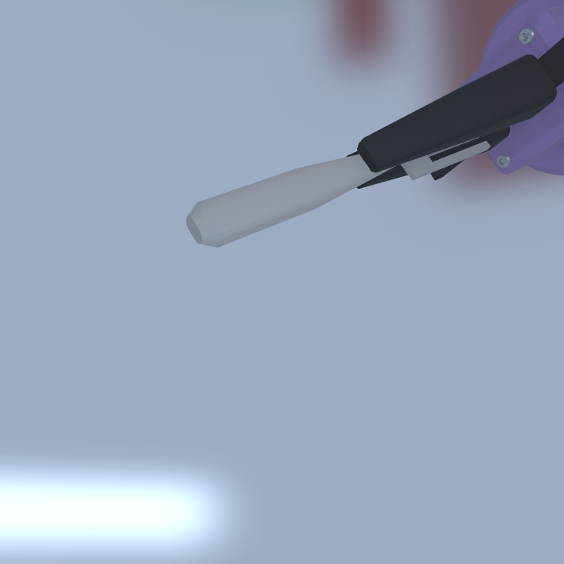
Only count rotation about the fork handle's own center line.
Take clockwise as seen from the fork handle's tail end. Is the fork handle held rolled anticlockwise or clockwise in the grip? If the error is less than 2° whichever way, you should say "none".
clockwise
